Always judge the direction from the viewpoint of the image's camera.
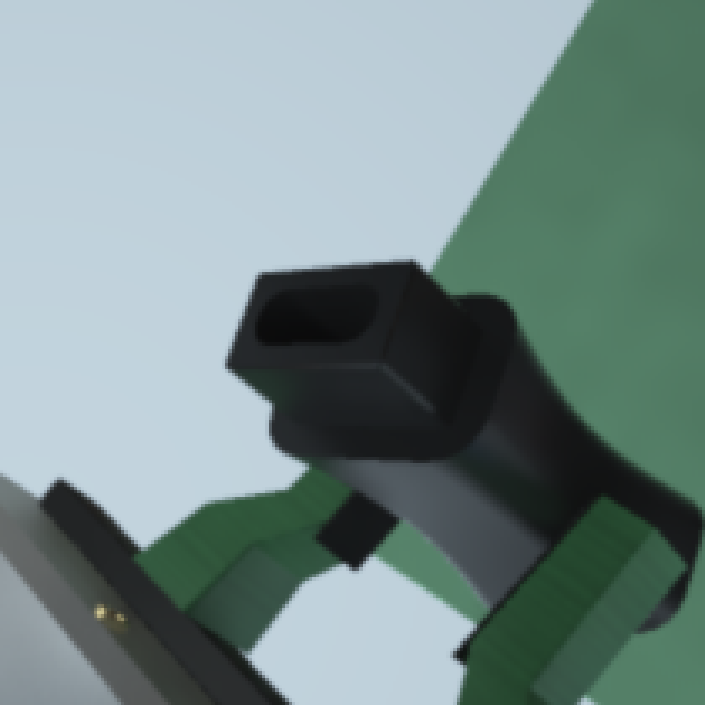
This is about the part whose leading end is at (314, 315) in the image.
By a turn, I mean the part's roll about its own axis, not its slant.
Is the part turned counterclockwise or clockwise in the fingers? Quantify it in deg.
Counterclockwise, 26°
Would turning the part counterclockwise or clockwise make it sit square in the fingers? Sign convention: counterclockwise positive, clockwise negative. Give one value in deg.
-26
